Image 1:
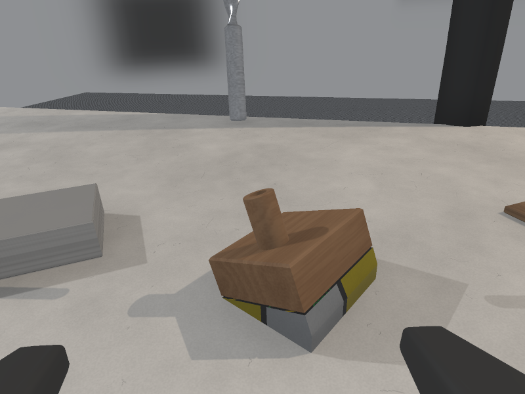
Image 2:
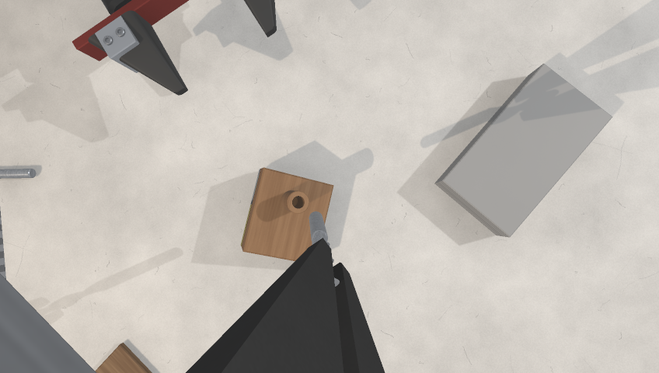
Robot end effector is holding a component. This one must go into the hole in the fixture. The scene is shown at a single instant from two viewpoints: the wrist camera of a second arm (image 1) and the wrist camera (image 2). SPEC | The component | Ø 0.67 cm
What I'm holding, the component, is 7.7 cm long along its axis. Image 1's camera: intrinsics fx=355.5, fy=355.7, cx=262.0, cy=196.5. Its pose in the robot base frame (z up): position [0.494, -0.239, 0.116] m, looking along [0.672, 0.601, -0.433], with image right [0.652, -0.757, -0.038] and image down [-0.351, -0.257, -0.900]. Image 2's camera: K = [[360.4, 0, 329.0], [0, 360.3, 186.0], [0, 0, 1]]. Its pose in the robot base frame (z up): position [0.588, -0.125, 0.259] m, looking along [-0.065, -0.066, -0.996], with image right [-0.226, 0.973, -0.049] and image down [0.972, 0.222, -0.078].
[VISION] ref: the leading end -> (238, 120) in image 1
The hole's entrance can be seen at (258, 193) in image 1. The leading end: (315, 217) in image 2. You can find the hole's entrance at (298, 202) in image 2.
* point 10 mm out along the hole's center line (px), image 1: (250, 169)
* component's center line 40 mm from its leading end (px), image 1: (232, 11)
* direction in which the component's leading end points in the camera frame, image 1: [0.05, 0.98, 0.18]
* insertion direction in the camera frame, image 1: [0.30, 0.93, 0.20]
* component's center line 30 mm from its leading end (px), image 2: (319, 235)
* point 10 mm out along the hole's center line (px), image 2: (302, 203)
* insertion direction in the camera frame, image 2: [-0.29, 0.00, 0.96]
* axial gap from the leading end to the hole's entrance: 29 mm
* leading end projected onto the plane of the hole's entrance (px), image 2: (302, 213)
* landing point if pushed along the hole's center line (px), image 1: (260, 189)

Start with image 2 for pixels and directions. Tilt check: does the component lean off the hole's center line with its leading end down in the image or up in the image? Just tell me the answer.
up

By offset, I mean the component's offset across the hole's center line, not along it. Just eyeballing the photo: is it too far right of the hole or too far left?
It's too far right.

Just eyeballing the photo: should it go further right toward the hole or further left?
It should go further left.

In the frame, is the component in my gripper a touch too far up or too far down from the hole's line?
down

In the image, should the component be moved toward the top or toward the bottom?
Top
